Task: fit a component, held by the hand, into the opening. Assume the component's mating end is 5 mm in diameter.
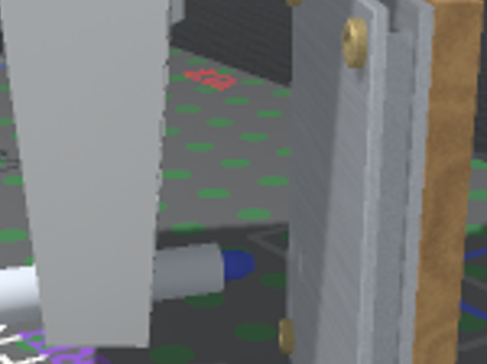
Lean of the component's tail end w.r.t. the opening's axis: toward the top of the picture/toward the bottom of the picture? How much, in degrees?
Down, 5°

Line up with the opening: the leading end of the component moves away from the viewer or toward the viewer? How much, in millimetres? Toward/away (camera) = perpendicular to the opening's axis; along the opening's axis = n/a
Can't tell exactly from this view: somewhere between 2 mm toward and 11 mm away. A closer look or another angle would help.

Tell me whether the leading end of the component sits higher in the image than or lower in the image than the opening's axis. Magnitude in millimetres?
Higher, 1 mm

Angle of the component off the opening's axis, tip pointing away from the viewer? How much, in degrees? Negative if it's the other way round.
7

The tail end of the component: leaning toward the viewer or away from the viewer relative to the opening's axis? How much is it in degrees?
Toward, 7°
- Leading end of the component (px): (251, 262)
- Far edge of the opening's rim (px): (299, 267)
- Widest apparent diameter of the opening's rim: 33 px
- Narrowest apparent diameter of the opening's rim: 6 px
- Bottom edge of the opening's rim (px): (303, 283)
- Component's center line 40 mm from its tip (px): (14, 295)
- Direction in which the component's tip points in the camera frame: [0.96, -0.14, 0.24]
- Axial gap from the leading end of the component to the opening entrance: 9 mm
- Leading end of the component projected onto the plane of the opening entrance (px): (304, 259)
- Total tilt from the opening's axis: 8°
